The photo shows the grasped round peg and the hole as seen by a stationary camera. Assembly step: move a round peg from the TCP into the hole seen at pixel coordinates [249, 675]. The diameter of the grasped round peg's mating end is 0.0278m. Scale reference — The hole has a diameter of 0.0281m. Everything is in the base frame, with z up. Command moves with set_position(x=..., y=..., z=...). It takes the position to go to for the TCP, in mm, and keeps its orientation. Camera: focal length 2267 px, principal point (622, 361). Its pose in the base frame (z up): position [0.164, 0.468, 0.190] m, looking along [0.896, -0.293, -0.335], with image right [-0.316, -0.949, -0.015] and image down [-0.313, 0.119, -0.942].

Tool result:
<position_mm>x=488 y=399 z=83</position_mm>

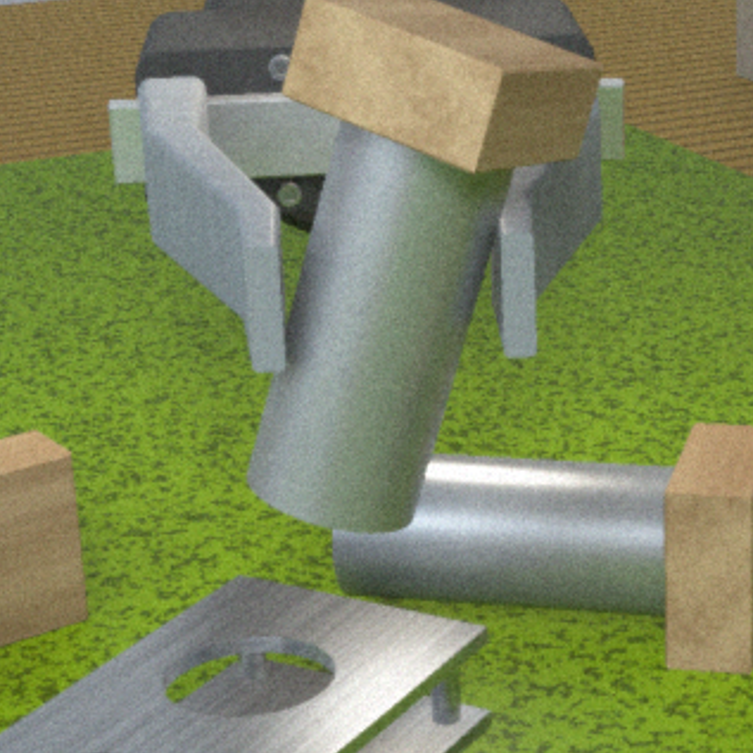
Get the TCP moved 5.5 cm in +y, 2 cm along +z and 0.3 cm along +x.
set_position(x=491, y=454, z=103)
